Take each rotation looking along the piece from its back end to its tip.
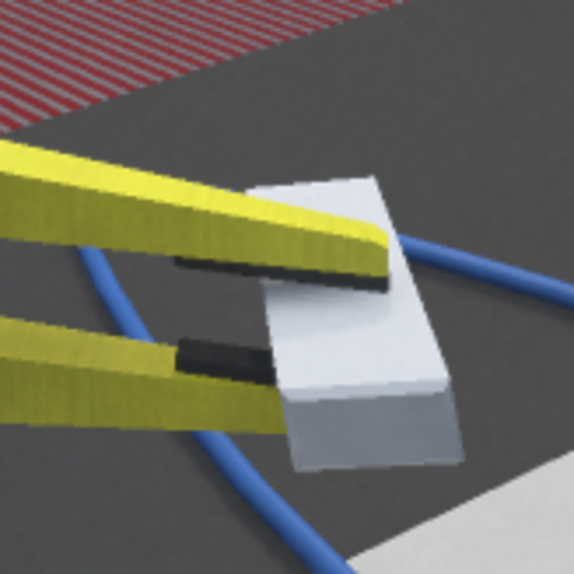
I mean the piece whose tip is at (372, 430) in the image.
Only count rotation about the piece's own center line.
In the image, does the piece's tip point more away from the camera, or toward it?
Toward
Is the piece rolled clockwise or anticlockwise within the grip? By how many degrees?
10° clockwise
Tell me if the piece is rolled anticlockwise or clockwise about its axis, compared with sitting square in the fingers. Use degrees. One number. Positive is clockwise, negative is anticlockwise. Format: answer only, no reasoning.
10
